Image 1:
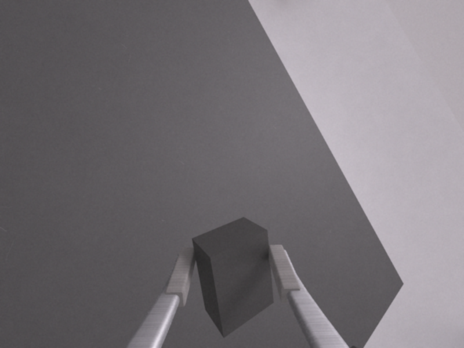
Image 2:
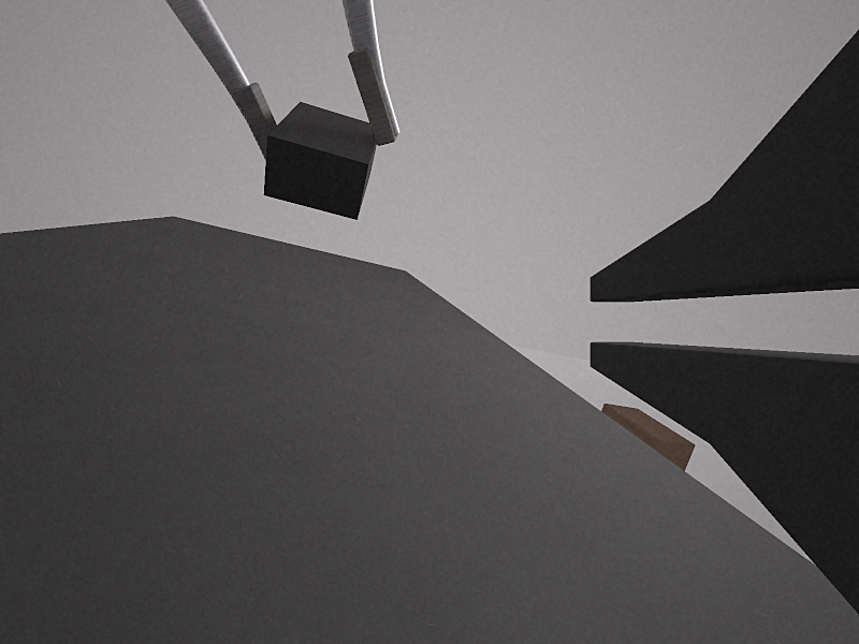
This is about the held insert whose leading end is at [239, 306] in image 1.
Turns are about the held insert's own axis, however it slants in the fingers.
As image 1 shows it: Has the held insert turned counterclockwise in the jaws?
Yes
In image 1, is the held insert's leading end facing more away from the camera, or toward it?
Away
